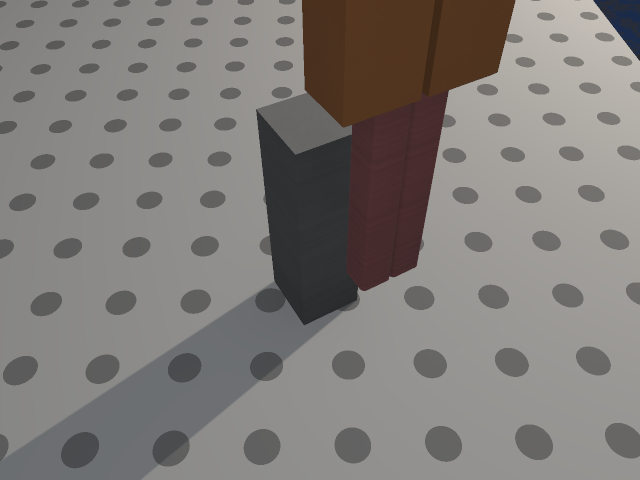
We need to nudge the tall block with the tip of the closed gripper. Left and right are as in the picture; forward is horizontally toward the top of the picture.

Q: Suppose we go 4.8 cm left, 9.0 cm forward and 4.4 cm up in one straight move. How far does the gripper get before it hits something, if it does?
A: About 3.0 cm
